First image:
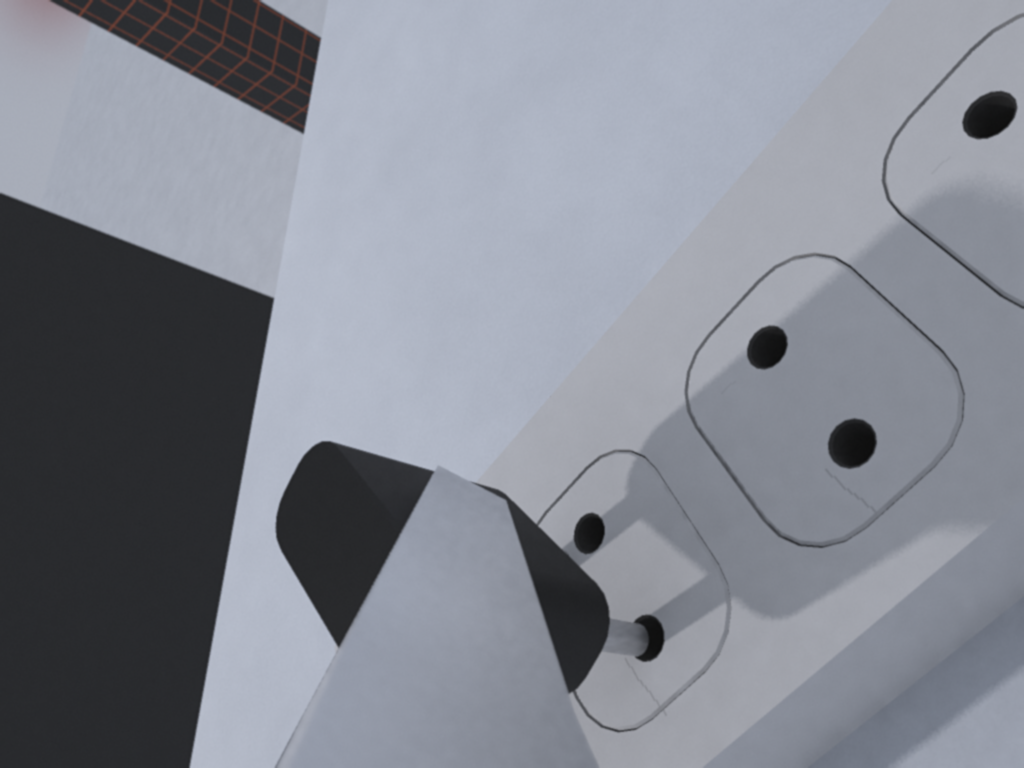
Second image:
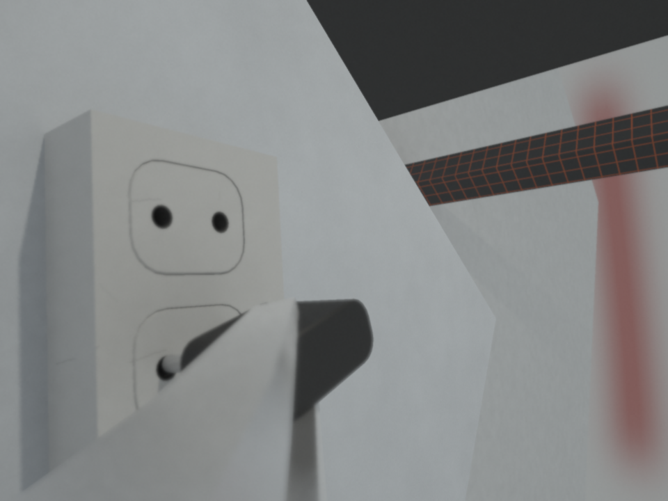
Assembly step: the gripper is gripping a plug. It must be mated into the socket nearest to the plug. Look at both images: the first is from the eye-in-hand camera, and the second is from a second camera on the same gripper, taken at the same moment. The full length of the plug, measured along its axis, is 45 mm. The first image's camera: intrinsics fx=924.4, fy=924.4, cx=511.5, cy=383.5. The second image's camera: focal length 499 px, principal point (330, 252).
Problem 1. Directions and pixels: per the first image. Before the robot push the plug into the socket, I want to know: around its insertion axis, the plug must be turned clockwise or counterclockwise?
Clockwise

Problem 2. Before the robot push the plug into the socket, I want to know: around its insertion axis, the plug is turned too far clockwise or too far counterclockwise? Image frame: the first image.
Too far counterclockwise

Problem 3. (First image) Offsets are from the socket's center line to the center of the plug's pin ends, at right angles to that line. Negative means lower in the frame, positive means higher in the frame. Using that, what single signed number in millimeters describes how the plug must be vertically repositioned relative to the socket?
+3 mm

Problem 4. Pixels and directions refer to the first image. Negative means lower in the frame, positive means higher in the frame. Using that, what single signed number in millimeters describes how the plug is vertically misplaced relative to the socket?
-3 mm

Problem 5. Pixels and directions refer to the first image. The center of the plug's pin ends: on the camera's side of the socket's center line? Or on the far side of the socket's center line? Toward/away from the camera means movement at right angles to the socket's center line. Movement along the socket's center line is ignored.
far side

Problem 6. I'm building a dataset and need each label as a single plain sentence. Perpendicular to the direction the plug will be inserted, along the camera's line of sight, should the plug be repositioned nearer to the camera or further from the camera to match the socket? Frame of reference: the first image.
It should be repositioned nearer to the camera.

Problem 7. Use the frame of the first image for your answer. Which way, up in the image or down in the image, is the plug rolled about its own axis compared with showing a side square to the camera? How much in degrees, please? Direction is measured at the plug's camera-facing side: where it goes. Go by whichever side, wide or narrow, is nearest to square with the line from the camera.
27° down

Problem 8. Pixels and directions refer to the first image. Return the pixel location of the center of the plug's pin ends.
(597, 599)

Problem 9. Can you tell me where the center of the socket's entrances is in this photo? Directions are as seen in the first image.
(616, 583)

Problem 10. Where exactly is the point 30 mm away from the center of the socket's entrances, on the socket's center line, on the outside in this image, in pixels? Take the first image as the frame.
(457, 547)

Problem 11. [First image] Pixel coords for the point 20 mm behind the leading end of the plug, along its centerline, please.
(497, 579)

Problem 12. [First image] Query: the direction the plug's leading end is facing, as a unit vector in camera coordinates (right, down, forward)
[0.72, 0.28, 0.64]

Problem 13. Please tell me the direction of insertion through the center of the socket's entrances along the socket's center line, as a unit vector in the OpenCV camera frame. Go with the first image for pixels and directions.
[0.72, 0.28, 0.64]

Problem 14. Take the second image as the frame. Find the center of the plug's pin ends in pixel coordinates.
(198, 347)

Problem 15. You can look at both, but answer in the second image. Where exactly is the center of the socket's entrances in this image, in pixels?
(198, 362)

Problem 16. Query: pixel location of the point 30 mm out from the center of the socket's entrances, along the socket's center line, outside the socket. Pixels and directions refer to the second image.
(280, 367)

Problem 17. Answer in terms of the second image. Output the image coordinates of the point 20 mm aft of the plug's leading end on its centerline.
(250, 349)

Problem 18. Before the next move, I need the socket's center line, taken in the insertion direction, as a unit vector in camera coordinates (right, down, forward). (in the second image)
[-0.79, 0.09, 0.60]

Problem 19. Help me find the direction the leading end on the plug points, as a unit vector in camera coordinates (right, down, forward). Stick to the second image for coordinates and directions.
[-0.79, 0.09, 0.60]

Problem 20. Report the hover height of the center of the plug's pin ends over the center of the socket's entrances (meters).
0.000

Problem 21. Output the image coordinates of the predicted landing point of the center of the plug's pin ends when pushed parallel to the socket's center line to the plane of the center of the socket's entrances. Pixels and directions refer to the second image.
(197, 347)

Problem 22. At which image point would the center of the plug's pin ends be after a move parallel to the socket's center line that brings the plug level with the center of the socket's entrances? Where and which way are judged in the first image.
(598, 600)

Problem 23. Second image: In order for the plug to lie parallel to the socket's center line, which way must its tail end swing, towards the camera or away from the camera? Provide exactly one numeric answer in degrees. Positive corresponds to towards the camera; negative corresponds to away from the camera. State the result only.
0
